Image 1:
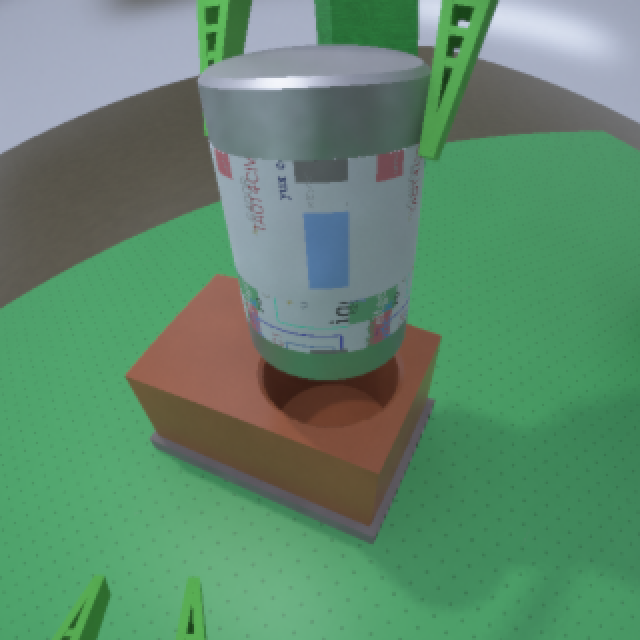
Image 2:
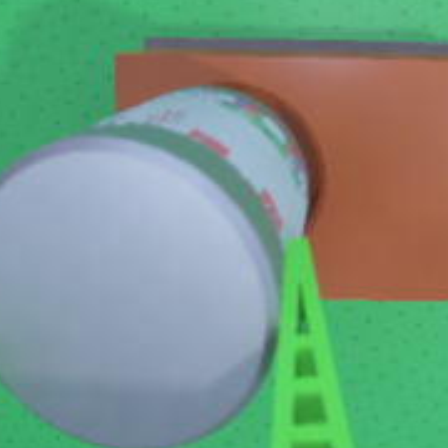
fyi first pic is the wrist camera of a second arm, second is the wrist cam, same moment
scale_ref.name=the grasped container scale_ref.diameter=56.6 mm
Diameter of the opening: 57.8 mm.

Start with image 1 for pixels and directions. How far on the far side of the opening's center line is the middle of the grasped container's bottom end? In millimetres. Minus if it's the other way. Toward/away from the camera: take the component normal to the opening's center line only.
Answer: -4.1
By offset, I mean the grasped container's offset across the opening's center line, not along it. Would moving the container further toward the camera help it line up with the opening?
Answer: No
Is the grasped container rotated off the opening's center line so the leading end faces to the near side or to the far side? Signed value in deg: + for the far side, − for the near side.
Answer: 0.0
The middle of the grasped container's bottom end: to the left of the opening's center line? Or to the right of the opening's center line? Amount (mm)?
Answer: Left, 0.5 mm
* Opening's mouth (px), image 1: [330, 367]
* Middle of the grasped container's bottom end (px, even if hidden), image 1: [327, 325]
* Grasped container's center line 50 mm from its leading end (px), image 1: [322, 205]
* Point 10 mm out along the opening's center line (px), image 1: [330, 350]
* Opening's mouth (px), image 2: [229, 179]
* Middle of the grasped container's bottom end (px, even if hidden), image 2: [209, 186]
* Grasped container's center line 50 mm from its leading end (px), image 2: [168, 234]
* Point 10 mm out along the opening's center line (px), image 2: [224, 186]
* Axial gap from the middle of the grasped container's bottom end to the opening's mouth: 27.5 mm
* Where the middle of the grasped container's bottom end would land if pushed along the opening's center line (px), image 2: [224, 167]
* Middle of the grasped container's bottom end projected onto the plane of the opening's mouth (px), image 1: [329, 374]
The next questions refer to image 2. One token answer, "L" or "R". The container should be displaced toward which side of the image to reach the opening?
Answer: R
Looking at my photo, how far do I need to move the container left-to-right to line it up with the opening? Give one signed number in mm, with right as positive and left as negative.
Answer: +1.3 mm
